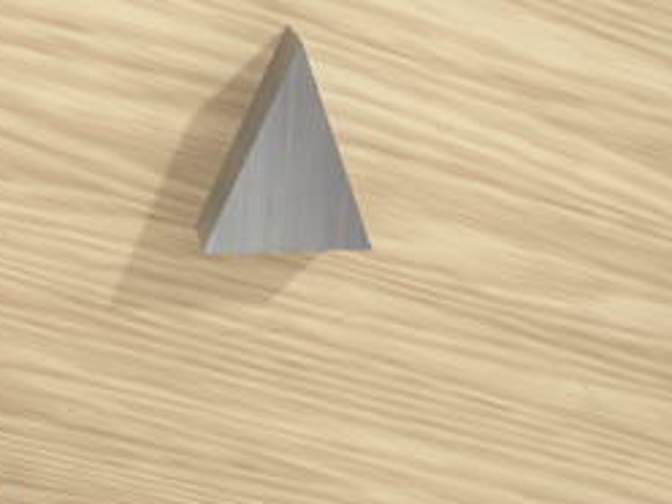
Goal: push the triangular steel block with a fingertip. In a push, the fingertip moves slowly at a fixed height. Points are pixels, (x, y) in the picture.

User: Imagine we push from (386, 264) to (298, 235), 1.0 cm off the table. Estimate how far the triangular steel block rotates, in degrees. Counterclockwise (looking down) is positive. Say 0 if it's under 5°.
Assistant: 0
